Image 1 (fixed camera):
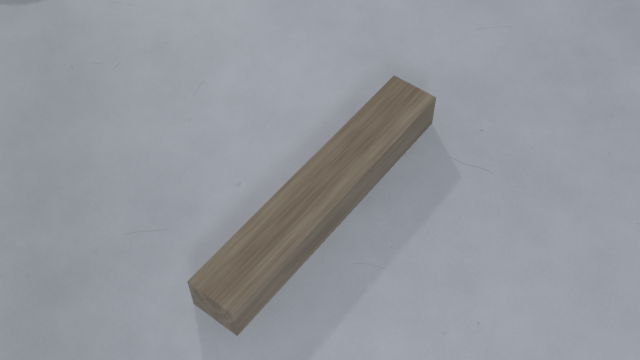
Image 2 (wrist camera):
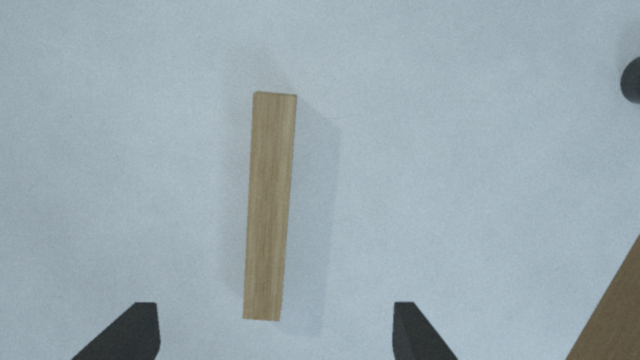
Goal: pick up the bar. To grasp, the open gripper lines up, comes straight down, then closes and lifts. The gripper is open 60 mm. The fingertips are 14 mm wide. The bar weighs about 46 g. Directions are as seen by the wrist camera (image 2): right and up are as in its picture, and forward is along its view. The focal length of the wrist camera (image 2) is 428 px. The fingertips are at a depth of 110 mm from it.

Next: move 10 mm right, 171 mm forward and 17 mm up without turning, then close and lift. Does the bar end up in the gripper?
No

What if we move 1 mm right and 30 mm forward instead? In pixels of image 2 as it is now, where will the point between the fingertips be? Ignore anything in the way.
[289, 291]

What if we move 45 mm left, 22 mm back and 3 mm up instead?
[48, 341]

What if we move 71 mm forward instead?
[293, 266]

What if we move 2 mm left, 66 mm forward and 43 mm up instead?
[288, 164]
